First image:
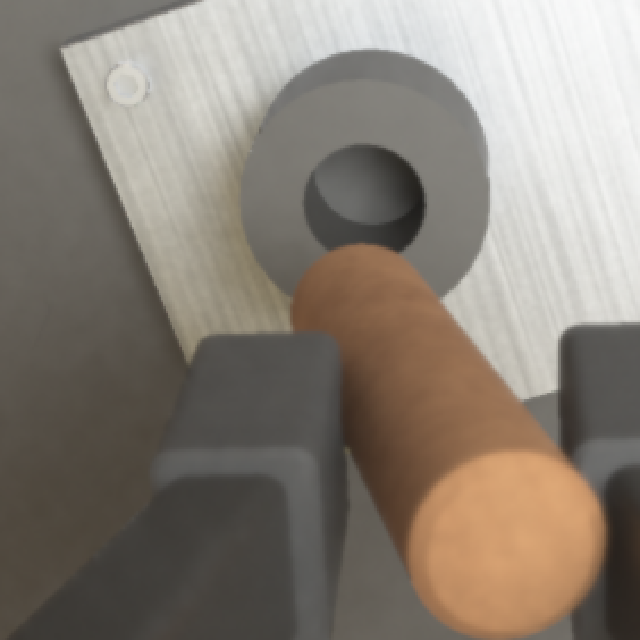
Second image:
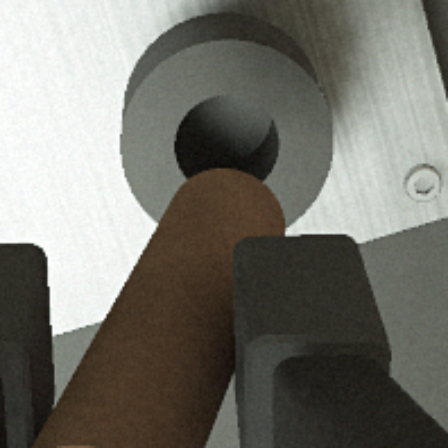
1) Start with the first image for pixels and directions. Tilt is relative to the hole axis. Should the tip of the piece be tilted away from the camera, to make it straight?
No
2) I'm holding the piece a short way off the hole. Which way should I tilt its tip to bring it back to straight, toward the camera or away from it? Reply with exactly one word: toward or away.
toward
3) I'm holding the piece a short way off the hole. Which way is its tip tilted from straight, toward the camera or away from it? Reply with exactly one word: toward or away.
away
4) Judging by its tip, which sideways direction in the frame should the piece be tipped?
Right
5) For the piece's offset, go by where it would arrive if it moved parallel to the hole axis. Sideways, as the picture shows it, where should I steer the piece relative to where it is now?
Further left
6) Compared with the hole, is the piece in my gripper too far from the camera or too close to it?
It's too far from the camera.
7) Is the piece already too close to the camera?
No
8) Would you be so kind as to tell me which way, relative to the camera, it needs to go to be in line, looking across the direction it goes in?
Toward the camera
